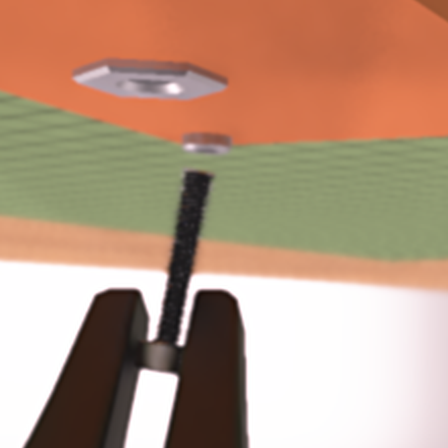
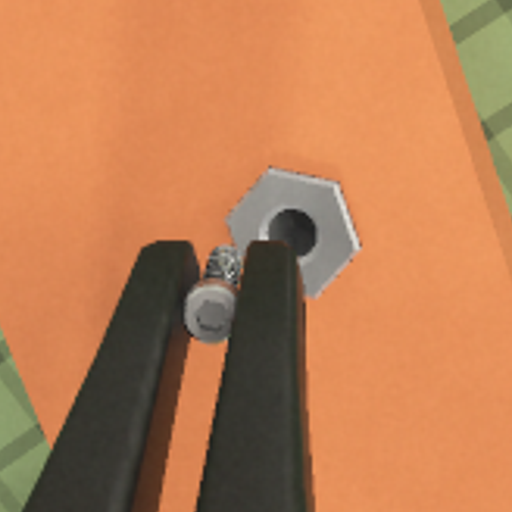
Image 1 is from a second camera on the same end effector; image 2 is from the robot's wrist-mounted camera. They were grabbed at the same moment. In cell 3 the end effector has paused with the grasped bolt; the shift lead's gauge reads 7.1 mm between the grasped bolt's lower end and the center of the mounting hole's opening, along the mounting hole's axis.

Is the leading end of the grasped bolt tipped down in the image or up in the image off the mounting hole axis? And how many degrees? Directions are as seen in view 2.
1° down

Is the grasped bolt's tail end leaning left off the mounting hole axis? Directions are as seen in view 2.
no

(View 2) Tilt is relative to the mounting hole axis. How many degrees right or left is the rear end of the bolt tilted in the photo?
10° right.

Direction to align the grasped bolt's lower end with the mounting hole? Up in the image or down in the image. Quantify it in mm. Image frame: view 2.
0.4 mm up

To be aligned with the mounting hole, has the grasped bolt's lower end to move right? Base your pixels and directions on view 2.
yes

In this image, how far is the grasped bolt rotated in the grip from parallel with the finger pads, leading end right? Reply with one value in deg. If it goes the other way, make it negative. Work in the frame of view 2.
-10
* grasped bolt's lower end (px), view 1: (199, 171)
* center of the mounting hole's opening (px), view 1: (150, 86)
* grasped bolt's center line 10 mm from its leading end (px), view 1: (176, 288)
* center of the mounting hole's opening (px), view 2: (291, 235)
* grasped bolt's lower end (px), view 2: (225, 261)
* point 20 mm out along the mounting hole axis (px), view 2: (240, 298)
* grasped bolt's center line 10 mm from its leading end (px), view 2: (217, 291)
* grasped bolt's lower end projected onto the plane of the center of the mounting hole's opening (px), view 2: (243, 240)
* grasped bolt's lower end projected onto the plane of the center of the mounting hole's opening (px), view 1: (200, 86)

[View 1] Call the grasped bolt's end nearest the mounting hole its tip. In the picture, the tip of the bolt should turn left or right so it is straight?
left

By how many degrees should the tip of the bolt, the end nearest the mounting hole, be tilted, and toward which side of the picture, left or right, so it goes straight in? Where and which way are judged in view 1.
10° to the left
